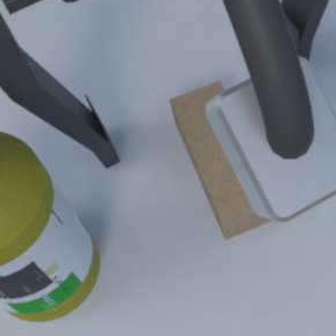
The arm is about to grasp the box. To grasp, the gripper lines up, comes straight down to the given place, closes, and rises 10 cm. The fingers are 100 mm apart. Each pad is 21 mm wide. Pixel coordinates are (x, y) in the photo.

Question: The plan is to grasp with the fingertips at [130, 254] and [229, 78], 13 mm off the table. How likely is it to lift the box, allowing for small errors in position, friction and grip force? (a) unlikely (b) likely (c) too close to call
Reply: b
